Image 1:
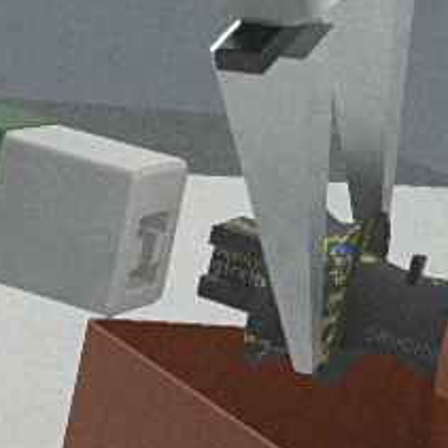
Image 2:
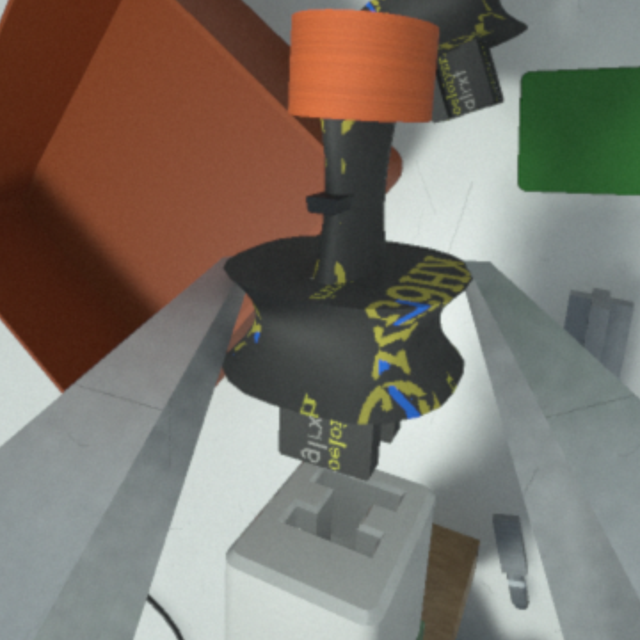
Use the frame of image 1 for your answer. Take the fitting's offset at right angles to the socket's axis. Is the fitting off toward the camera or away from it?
toward

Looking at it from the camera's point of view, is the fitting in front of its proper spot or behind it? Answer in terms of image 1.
front

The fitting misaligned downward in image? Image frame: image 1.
No

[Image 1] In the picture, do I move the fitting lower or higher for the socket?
Move it lower in the picture.

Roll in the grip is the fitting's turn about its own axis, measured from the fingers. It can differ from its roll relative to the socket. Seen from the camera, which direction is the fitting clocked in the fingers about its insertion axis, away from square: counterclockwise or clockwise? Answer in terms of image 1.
clockwise

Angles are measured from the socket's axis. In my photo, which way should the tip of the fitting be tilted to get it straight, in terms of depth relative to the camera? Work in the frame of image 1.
Away from the camera

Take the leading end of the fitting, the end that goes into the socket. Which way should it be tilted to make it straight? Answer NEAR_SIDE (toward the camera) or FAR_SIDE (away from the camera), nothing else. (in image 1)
FAR_SIDE

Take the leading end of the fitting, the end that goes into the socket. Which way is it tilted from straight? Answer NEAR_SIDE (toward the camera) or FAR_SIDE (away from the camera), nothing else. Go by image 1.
NEAR_SIDE

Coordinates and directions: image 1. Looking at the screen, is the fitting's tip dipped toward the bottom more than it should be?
No
